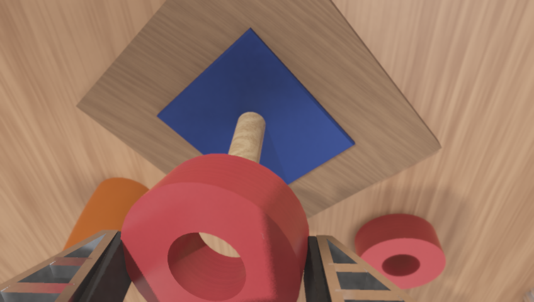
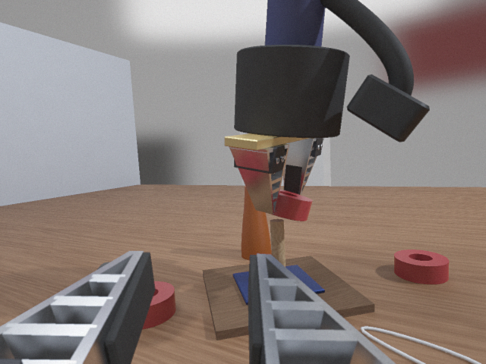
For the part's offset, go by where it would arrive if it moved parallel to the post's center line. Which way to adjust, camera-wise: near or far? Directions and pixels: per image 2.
Far.
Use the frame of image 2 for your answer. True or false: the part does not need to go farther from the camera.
False
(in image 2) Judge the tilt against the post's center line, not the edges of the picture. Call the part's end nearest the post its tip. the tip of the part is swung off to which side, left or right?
left
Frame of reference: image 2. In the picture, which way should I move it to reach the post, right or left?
left
